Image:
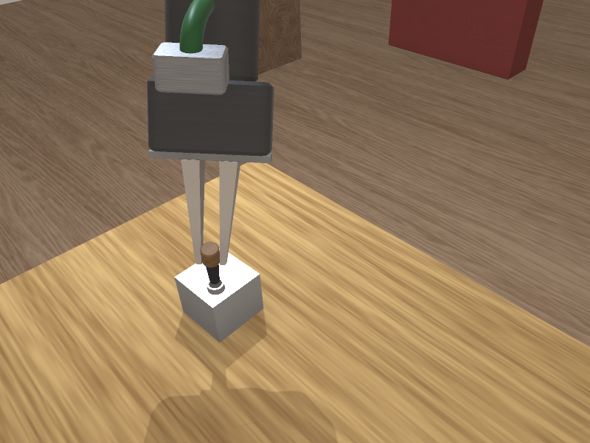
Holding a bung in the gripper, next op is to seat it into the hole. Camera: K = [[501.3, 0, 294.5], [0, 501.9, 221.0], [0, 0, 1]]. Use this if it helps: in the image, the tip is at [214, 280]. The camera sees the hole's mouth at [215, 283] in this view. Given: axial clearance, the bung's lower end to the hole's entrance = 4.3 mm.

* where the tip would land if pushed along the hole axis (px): [215, 283]
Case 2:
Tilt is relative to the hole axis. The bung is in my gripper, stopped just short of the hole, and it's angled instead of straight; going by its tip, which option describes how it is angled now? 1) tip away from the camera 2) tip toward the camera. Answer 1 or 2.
1
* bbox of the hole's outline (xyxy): [208, 278, 222, 288]
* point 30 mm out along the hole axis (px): [210, 259]
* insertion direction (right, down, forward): [0.03, 0.78, 0.62]
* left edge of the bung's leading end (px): [209, 281]
